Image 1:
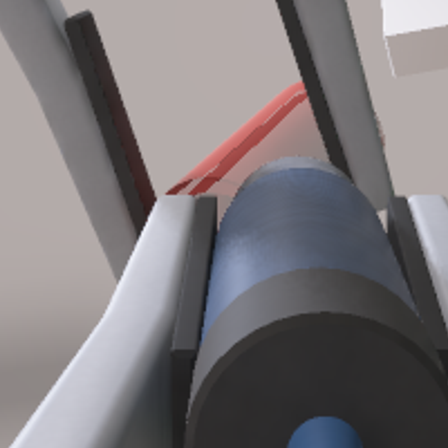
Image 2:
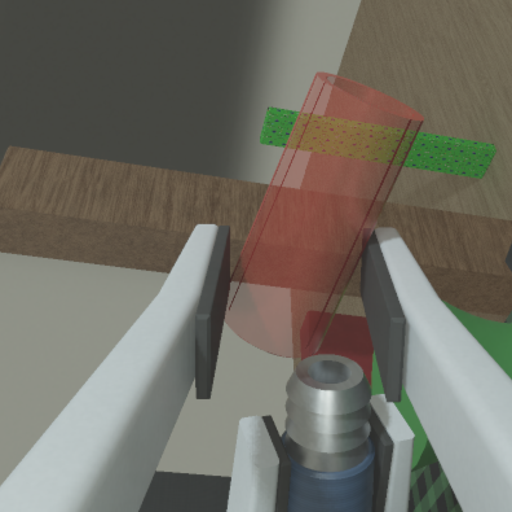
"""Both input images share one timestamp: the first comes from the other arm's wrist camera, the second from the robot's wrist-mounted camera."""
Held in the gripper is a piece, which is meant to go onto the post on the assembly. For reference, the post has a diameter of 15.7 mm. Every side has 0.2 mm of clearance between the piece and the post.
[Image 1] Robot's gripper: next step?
Tilt the piece's tail end 19.0 degrees left and 8.3 degrees down in the image, pivoting on its leading end. Shift the piece 9.4 mm right and 6.4 mm up in the image. Then guide it straight on.
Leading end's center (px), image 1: (217, 255)
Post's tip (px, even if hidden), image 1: (296, 217)
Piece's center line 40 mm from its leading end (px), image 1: (312, 151)
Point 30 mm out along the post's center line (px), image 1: (290, 166)
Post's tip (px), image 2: (329, 371)
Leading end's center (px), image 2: (269, 324)
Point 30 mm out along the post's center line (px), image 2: (335, 213)
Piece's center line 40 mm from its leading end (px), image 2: (356, 126)
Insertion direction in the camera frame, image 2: [-0.02, 0.98, 0.20]
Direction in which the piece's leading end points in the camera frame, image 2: [-0.37, 0.90, 0.22]
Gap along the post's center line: 7.5 mm
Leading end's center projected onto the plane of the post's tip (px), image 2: (269, 361)
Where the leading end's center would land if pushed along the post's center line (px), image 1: (215, 272)

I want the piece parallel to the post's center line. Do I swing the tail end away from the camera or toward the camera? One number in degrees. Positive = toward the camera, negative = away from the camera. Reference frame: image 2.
-1.3

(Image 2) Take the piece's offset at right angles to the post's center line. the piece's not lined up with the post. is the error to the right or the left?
to the left

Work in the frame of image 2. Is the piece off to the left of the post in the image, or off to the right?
It's off to the left.

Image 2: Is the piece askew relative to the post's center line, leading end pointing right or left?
Left

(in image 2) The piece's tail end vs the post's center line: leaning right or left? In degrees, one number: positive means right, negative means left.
20.8
